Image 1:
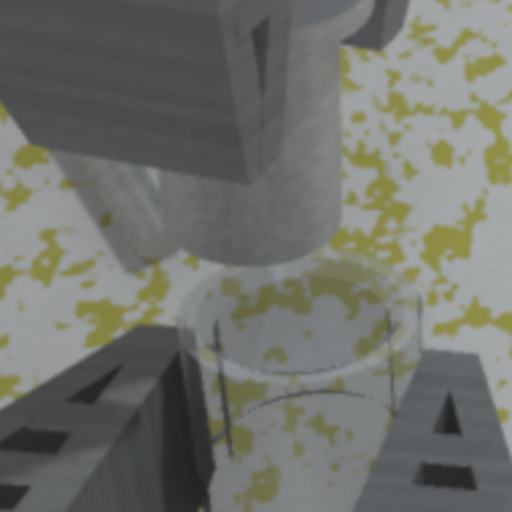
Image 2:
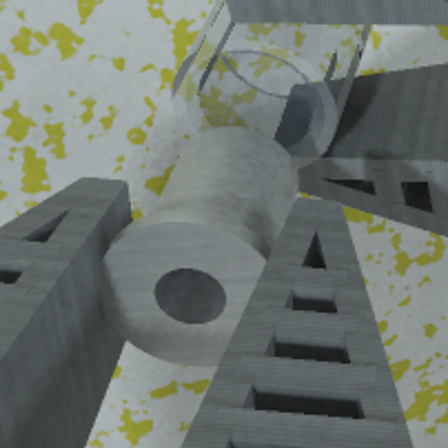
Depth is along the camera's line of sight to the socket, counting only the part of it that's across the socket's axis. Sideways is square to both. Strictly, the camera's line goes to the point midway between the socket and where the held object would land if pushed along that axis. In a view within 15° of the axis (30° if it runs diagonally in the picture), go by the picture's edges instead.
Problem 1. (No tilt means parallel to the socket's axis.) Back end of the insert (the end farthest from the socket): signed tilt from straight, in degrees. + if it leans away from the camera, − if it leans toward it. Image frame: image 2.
-5°

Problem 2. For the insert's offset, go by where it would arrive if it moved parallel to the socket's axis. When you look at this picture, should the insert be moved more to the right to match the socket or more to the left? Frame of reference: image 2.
left

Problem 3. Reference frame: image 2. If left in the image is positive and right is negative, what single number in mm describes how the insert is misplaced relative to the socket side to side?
-1.3 mm

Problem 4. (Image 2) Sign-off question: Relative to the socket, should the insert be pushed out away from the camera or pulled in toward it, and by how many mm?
In toward the camera, 2.9 mm

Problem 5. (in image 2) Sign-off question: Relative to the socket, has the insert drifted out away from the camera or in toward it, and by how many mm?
Out away from the camera, 2.9 mm

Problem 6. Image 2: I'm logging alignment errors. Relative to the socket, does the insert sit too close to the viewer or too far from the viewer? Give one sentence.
It sits too far from the viewer.
